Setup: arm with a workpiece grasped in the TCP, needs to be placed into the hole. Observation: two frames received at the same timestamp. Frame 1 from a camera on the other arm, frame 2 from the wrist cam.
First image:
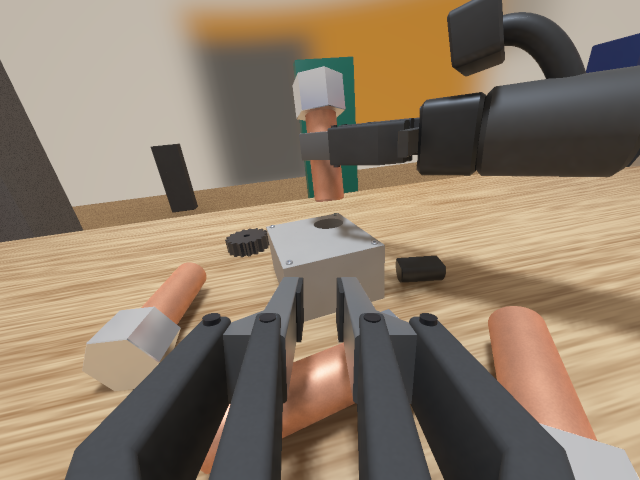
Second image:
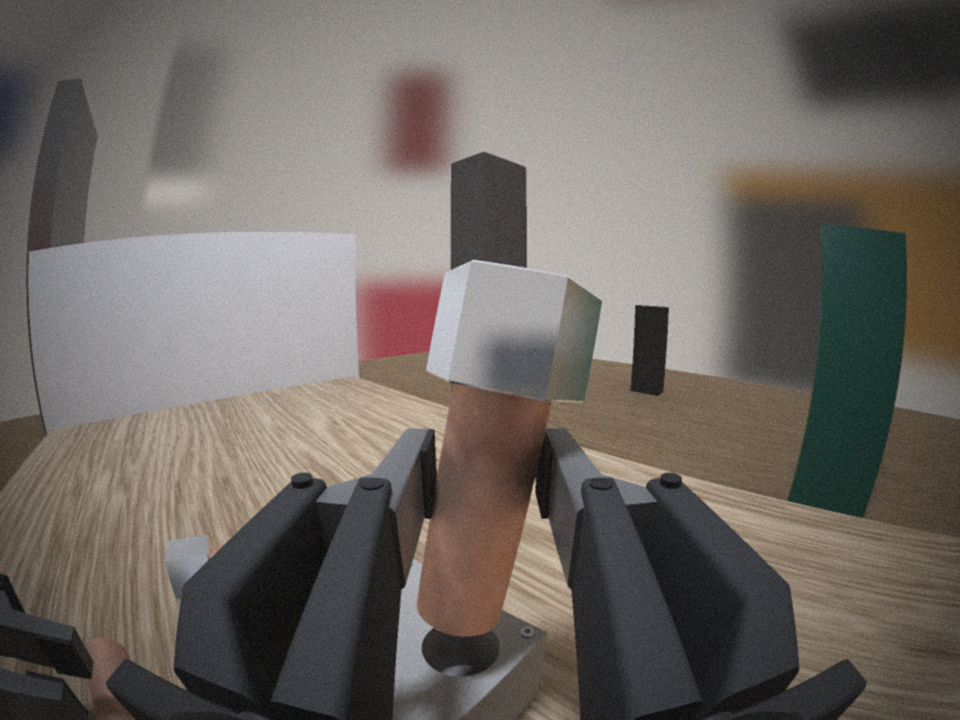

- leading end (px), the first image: (329, 200)
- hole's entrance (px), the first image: (328, 223)
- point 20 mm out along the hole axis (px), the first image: (326, 203)
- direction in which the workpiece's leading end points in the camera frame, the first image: [0.11, 0.98, 0.16]
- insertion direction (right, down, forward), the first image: [0.09, 0.91, 0.39]
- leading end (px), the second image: (457, 613)
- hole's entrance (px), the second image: (460, 646)
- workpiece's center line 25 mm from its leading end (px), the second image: (470, 550)
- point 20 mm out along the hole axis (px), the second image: (458, 611)
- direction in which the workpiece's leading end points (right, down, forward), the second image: [-0.19, 0.98, 0.05]
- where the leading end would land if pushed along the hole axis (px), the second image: (460, 653)
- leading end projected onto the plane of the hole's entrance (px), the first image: (331, 223)
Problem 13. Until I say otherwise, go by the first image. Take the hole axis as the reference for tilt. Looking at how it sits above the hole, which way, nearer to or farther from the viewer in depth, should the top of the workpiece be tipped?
Toward the viewer
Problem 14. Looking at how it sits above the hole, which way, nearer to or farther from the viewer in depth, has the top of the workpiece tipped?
Away from the viewer
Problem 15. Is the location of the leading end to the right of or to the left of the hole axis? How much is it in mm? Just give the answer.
2.9 mm right
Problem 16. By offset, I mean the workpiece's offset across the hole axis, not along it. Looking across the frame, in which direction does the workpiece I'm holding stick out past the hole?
To the right.
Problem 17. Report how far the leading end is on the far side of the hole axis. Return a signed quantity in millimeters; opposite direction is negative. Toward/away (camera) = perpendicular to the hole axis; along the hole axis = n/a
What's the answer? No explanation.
-1.9
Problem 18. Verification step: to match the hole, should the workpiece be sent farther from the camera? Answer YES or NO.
YES
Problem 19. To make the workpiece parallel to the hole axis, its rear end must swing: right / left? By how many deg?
1.4° right
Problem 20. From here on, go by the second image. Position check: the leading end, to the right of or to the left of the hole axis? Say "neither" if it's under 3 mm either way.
neither
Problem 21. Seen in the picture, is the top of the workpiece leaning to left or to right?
right
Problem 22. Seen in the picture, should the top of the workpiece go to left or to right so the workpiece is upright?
left
